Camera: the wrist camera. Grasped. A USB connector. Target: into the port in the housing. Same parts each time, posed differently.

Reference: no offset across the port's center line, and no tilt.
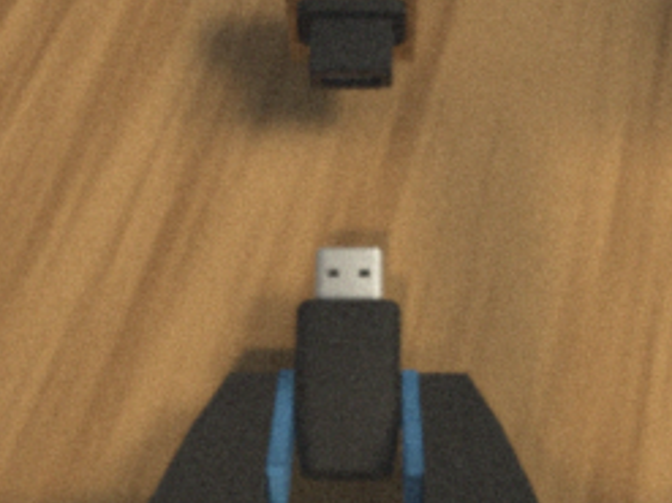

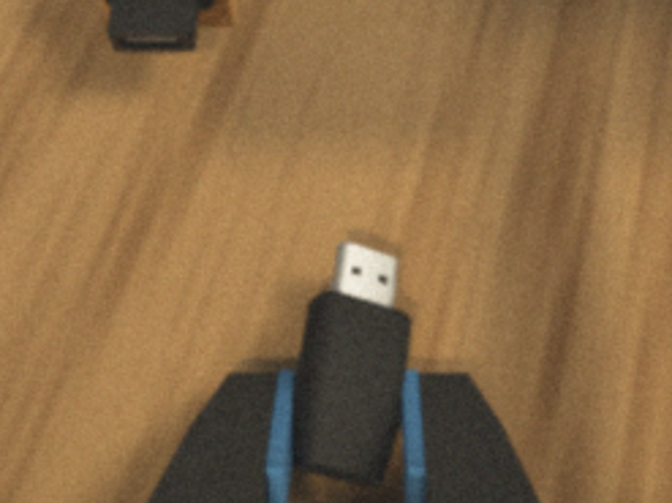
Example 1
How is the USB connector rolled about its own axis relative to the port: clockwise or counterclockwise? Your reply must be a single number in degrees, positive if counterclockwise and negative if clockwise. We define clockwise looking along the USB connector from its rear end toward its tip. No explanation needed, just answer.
-27.4
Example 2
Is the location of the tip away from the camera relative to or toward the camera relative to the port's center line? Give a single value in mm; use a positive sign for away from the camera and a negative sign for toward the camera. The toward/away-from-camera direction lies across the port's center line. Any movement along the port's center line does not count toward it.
0.9
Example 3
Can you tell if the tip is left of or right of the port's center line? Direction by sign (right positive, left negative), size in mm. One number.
29.0
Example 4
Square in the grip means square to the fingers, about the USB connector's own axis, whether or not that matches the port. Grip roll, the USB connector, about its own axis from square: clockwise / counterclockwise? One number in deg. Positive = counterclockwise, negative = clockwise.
-27.4
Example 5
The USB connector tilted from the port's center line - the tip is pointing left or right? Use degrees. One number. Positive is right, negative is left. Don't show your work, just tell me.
7.6
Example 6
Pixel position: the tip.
[368, 251]

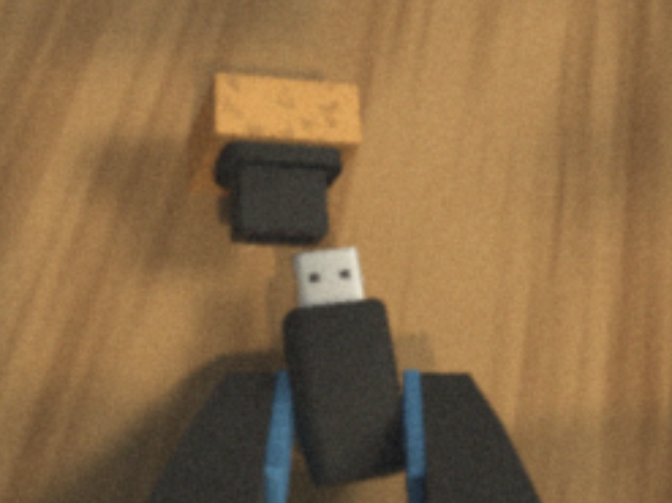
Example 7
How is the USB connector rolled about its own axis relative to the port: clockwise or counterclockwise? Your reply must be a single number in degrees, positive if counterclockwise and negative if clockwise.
8.3
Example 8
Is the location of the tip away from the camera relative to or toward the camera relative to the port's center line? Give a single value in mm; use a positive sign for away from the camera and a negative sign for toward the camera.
1.4
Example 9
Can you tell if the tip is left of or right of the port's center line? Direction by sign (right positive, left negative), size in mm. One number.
5.2
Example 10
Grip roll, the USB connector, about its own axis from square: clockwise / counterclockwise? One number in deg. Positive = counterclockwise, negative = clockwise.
-10.3
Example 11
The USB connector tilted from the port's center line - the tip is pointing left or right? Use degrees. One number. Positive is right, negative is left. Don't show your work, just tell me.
-5.9
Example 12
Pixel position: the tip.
[323, 252]
